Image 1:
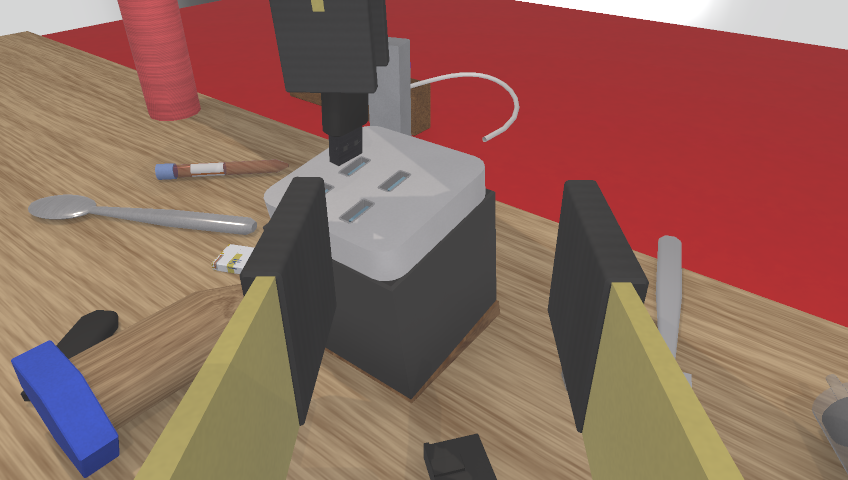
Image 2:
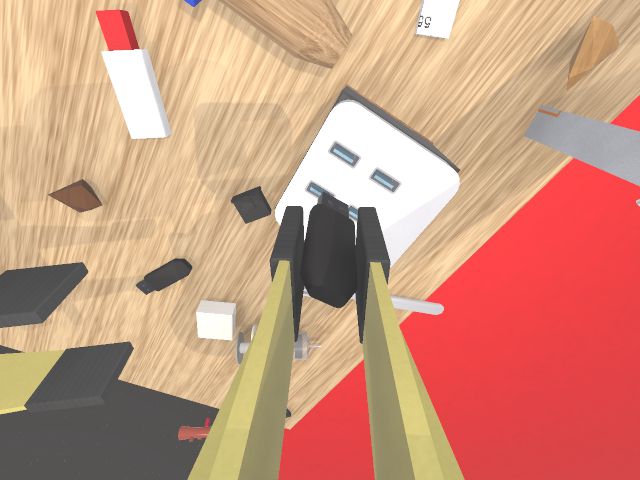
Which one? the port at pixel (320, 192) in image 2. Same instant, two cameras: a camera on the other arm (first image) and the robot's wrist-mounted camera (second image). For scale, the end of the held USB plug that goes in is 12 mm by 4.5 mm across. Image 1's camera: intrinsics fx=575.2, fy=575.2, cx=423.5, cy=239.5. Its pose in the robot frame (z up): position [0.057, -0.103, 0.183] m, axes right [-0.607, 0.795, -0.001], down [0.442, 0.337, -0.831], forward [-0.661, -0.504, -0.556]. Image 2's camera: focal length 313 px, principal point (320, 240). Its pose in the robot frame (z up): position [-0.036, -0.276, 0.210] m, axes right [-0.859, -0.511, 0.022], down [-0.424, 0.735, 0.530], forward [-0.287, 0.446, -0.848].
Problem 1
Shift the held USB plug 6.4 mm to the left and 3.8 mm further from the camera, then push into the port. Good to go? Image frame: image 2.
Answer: Not yet. Swing the held USB plug's back end 4° to the left and 9° nearer to the camera, pivoting on its tip. Then make that move, and push it straight in.
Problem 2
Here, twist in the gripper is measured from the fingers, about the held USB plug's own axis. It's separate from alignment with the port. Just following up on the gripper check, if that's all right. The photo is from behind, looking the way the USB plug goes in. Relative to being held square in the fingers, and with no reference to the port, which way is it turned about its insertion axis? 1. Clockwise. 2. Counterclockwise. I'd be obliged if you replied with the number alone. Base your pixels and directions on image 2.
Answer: 1
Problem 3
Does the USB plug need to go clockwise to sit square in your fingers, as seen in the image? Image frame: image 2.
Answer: No
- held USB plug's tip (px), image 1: (346, 157)
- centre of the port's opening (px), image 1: (357, 210)
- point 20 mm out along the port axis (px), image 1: (347, 162)
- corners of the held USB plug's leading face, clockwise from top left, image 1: (328, 162), (353, 148), (362, 153), (338, 166)
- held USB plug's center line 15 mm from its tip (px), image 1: (345, 118)
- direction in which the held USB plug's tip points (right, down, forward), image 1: [-0.08, 0.77, 0.63]
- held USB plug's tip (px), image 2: (333, 202)
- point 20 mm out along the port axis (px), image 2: (315, 209)
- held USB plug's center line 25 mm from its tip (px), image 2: (331, 240)
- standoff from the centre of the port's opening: 17.5 mm
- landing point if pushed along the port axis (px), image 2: (335, 188)
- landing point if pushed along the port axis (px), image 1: (354, 198)
